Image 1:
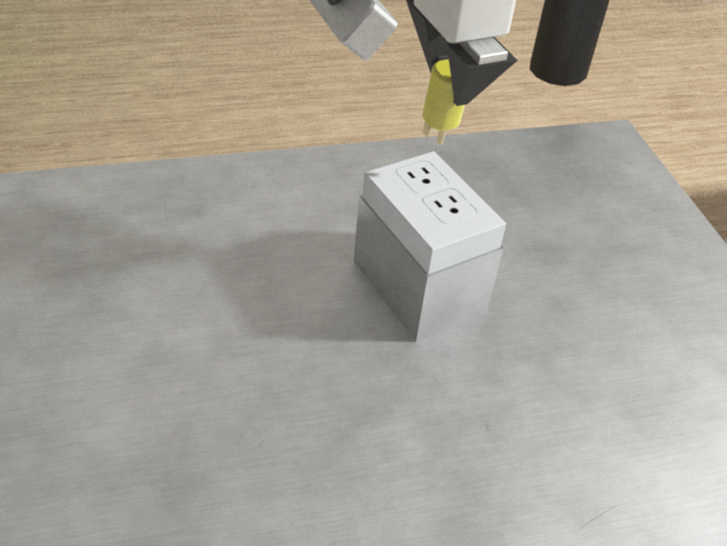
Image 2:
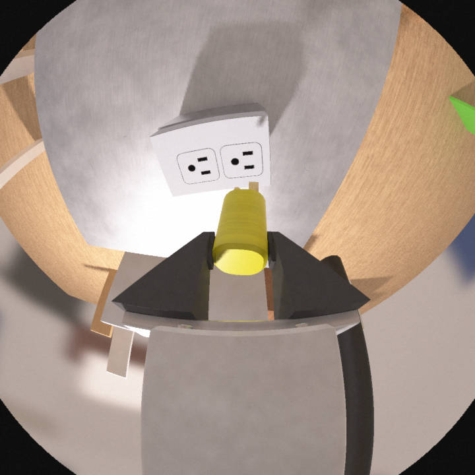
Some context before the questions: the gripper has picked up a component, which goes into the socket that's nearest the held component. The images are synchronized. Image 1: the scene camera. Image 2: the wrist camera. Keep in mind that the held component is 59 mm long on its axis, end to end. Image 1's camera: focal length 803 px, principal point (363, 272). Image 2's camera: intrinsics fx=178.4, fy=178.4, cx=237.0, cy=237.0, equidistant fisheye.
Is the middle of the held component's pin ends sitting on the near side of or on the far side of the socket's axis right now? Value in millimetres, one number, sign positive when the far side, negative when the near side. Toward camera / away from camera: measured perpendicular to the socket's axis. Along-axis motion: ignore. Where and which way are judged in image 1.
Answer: 6
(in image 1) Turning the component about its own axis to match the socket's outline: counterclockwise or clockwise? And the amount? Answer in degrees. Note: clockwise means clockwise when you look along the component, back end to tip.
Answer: 7° counterclockwise
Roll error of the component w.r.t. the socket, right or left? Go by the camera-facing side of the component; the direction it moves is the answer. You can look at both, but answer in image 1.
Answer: left
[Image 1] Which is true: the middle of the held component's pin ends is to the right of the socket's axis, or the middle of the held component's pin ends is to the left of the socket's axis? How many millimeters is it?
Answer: 6 mm right
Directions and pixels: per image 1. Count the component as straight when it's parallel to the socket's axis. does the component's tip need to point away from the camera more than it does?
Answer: no
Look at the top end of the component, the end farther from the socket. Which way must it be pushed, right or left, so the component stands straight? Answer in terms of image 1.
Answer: Left
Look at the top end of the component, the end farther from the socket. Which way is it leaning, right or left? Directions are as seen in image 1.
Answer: Right
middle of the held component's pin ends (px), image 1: (435, 137)
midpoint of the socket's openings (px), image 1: (421, 176)
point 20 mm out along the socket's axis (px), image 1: (425, 155)
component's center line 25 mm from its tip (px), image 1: (442, 110)
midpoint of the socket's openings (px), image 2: (242, 160)
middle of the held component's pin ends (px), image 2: (245, 189)
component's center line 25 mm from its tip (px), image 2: (243, 213)
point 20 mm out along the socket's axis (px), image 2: (242, 171)
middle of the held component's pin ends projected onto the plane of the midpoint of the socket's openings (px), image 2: (244, 169)
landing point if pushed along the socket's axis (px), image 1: (430, 173)
